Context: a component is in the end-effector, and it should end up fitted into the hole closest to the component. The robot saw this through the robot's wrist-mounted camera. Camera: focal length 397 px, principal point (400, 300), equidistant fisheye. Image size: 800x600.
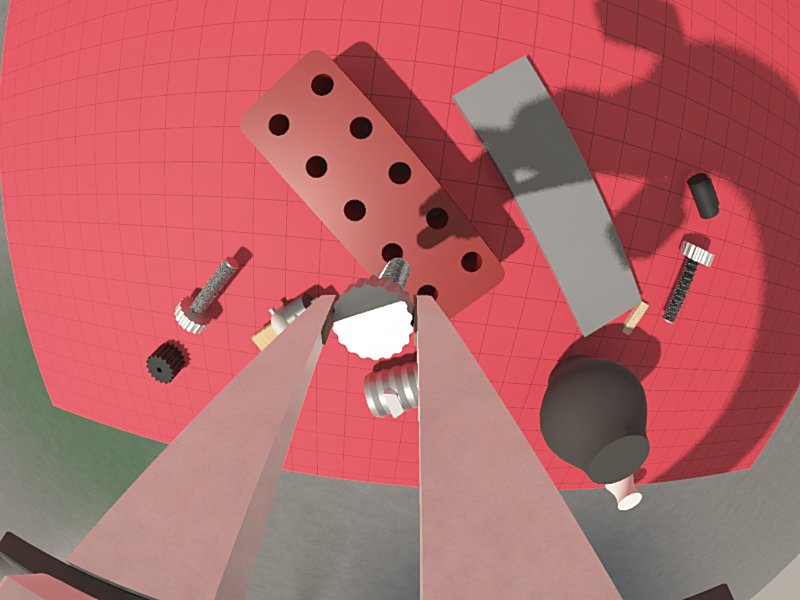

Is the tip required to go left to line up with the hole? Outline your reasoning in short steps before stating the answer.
Tip at (398, 269), hole at (392, 253)
Gap along the axis ≈ 30.0 mm
Pushed straight in, it lands at (400, 251)
Its miss has a component of 7.5 px right
Scale that way ≈ 1.77 px/mm
Offset = 7.5 / 1.77 = 4.2 mm
Answer: Yes

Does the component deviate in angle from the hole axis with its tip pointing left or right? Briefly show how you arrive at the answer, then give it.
Tip at (398, 269)
50 mm back along its center line: (378, 308)
If it were straight, that would be at (394, 312)
The difference has a component of 16.4 px left
At about 2.66 px/mm, that's 16.4 / 2.66 = 6.2 mm
Its back end leans asin(6.2 / 50) = 7° that way, so its tip points right
Answer: Right

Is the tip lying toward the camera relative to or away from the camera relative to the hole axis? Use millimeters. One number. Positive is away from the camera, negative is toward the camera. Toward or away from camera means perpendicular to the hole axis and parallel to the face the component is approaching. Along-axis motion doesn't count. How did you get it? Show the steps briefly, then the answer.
Tip at (398, 269), hole at (392, 253)
Gap along the axis ≈ 30.0 mm
Pushed straight in, it lands at (400, 251)
Its miss has a component of 2.6 px toward the camera
Scale that way ≈ 1.7 px/mm
Offset = 2.6 / 1.7 = 1.5 mm
Answer: -1.5

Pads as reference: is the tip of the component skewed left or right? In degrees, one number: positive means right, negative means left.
7
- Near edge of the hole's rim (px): (393, 242)
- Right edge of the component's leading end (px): (410, 270)
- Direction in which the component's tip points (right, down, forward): [0.15, -0.37, 0.92]
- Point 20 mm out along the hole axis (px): (390, 264)
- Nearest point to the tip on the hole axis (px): (389, 270)
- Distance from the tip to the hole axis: 4.5 mm
